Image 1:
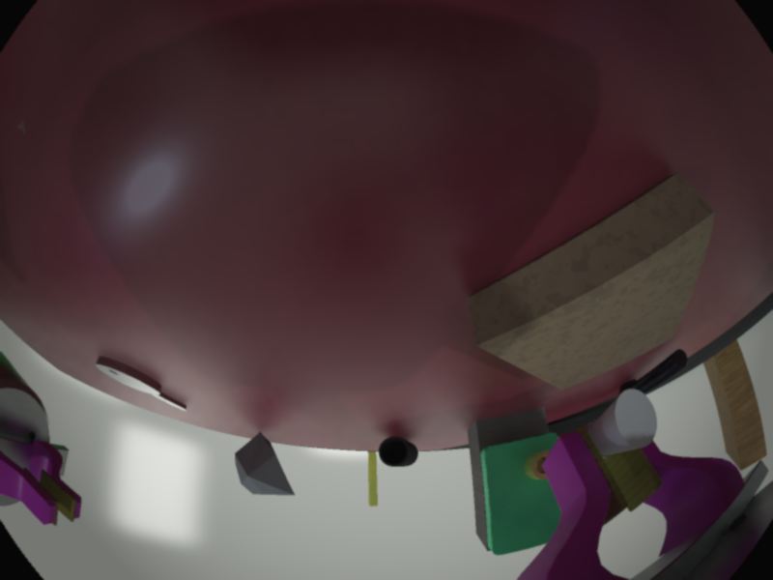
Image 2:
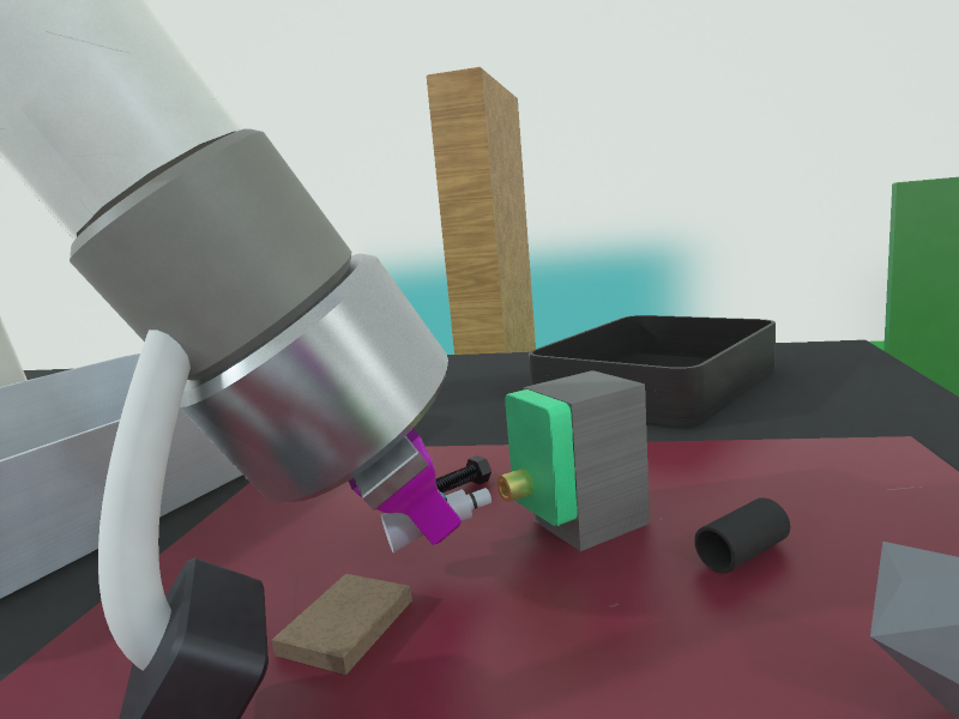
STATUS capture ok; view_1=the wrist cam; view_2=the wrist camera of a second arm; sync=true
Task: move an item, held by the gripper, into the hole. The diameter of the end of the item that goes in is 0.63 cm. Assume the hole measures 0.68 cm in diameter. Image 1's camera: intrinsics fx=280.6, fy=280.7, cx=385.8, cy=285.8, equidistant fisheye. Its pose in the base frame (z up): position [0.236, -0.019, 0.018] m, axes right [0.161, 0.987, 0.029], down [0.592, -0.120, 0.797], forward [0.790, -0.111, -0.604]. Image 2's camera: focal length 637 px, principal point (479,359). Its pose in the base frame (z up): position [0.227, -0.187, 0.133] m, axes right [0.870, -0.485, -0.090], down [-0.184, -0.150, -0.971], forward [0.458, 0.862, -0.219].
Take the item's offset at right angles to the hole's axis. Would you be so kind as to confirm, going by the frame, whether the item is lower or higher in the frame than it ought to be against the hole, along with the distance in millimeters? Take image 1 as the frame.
Higher, 1.3 mm
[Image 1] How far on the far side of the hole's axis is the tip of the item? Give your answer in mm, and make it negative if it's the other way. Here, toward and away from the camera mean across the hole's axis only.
0.8
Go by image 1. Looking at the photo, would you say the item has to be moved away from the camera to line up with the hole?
No
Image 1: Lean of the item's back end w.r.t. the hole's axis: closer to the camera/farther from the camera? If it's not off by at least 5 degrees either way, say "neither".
Farther
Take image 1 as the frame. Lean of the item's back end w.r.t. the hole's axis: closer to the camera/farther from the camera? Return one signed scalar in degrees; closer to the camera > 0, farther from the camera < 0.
-8
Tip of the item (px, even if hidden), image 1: (554,460)
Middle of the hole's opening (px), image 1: (545,465)
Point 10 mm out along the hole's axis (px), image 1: (556,464)
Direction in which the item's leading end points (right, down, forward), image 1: [0.00, 0.70, 0.71]
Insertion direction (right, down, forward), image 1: [0.16, 0.59, 0.79]
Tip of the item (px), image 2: (488,495)
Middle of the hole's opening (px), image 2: (503,488)
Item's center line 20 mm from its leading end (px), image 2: (441,512)
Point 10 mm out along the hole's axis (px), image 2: (482,495)
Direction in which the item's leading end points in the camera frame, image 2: [0.92, -0.28, 0.28]
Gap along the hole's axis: 6.6 mm
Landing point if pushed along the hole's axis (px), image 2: (502,490)
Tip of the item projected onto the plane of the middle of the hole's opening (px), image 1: (547,461)
